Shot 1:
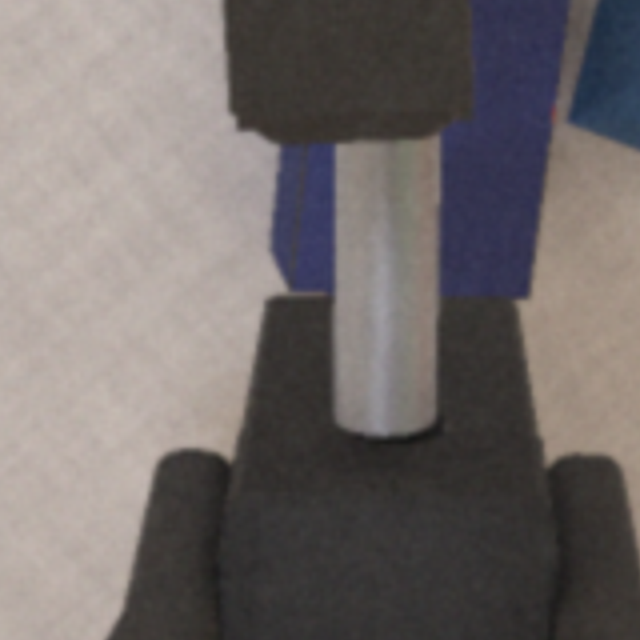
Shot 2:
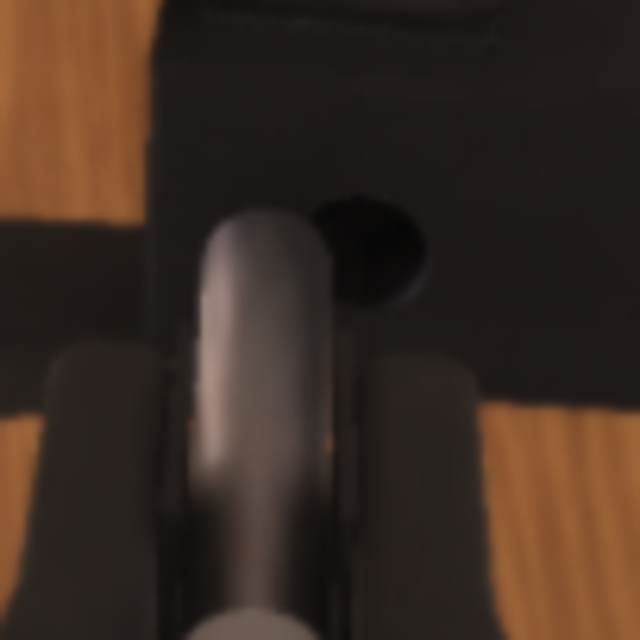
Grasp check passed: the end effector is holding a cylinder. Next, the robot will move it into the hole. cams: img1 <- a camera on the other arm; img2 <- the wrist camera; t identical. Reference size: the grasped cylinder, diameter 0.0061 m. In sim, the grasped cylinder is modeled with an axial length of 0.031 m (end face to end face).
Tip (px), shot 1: [384, 415]
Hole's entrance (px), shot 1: [396, 420]
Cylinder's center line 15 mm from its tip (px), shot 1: [387, 176]
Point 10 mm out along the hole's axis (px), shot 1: [398, 271]
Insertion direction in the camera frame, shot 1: [-0.01, 0.97, 0.23]
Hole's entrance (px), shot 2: [361, 254]
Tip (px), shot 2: [266, 262]
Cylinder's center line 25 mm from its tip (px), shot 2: [255, 583]
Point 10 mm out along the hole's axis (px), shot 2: [354, 368]
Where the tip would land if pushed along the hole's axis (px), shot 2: [269, 236]
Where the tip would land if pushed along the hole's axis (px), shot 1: [384, 452]

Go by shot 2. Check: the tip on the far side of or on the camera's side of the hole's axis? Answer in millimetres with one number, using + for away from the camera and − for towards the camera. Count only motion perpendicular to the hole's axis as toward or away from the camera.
-0.6

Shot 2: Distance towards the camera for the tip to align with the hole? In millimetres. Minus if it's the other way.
-0.6

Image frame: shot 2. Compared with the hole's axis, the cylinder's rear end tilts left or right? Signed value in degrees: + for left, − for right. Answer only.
-2
